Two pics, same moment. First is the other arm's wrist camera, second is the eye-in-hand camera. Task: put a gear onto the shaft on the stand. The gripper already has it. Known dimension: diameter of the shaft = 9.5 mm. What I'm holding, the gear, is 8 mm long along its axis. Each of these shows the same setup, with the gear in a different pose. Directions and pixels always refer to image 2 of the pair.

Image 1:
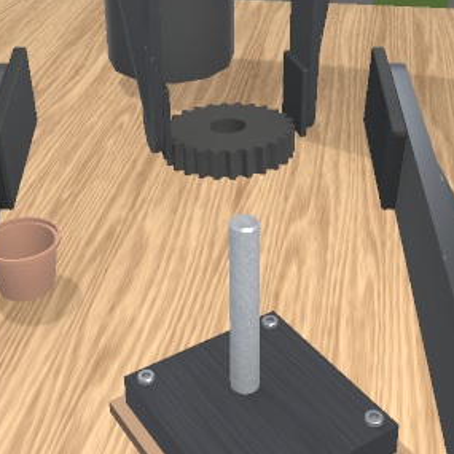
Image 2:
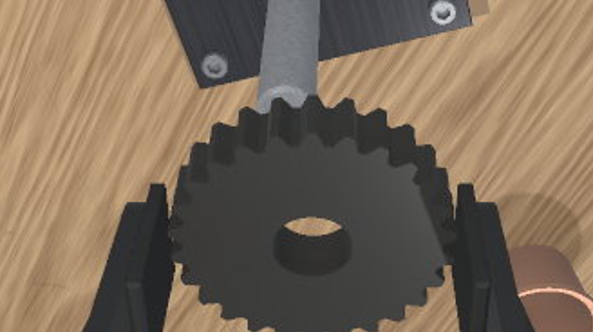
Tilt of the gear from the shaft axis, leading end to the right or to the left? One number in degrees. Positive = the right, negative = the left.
0

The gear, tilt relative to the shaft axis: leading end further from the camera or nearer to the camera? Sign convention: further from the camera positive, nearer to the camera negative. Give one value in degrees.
-5

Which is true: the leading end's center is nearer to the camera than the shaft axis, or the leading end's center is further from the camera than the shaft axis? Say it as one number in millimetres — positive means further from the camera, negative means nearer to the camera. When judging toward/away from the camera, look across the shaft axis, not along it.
-1.0

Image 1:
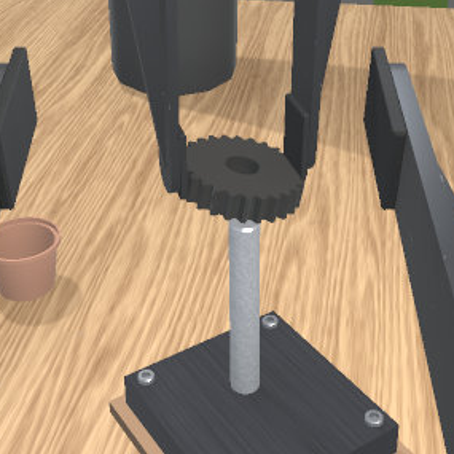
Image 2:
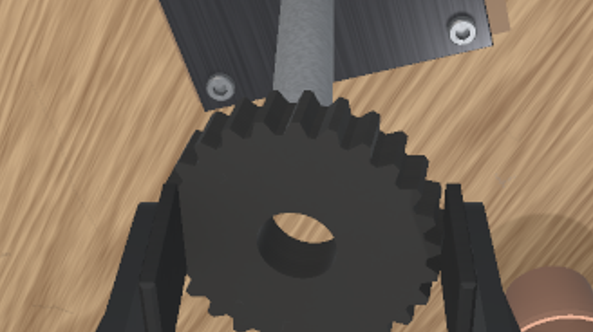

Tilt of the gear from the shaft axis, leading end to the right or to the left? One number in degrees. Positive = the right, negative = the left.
10

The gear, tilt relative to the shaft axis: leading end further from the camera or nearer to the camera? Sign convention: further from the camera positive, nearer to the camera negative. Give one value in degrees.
2

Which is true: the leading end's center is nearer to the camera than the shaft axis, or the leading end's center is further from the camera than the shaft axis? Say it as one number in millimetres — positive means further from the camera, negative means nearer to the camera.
1.0

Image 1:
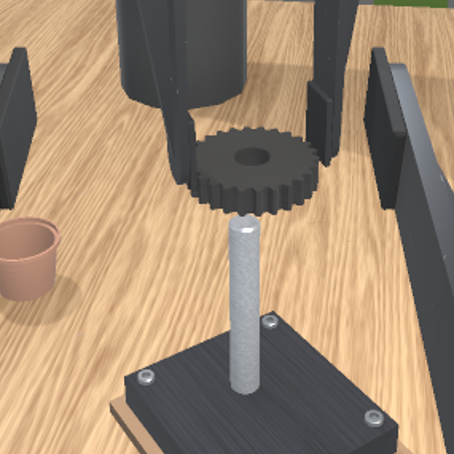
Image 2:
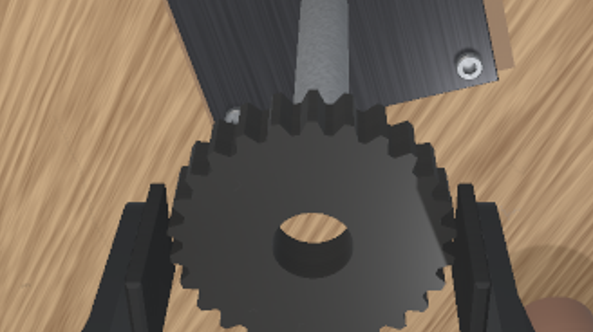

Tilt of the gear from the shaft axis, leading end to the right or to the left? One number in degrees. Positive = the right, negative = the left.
0

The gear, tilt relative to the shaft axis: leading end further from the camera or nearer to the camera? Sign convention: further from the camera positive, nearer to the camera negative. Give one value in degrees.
0

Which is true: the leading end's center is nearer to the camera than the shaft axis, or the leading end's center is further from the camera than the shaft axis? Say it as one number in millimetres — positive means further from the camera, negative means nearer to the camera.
-5.7

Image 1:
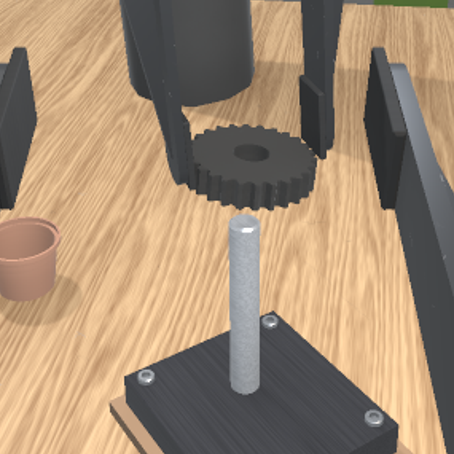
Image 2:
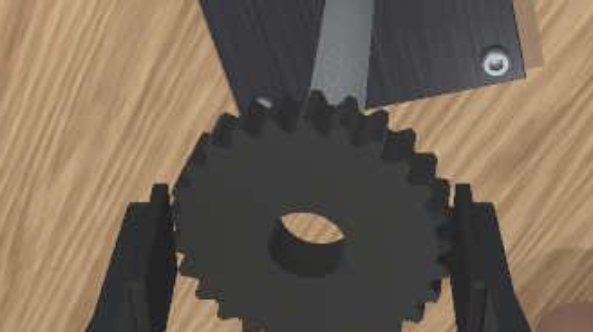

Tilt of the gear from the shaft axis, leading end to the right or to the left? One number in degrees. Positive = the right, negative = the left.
5

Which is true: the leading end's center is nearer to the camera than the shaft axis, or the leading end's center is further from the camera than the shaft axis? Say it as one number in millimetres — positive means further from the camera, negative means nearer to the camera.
-3.6
